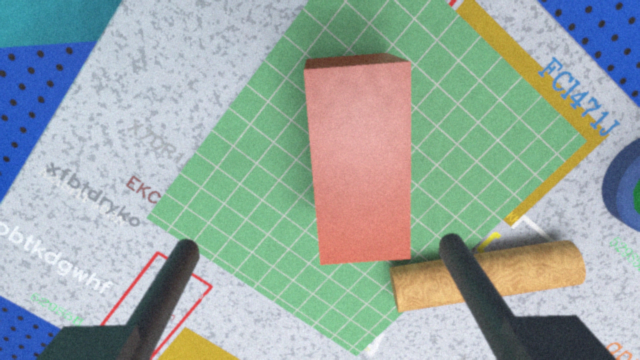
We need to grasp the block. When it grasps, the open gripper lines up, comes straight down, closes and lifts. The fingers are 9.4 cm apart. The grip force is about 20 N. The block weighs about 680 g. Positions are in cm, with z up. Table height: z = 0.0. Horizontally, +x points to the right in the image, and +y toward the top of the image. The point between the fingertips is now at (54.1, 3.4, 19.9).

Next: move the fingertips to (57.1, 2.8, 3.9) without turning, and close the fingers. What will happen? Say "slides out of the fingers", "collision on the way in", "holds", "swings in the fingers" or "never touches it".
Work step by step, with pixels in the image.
Open fingertips: (294, 150) and (418, 148)
Their height above the table: 3.9 cm
Way in: clear.
The fingers overlap it by 4.8 cm from their tips.
Width at the pads: 6.4 cm
Once gripped, the pads press on it head-on.
Weight: about 680 g
Center of mass: (355, 153), 0.3 cm horizontally from the middle of where it's gripped
The pads can hold that.
Answer: holds

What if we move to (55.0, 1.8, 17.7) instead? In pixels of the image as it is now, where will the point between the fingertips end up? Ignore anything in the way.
(337, 256)

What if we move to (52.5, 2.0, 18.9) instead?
(280, 268)

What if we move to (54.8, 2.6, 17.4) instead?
(332, 237)

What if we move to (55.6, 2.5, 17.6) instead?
(350, 241)
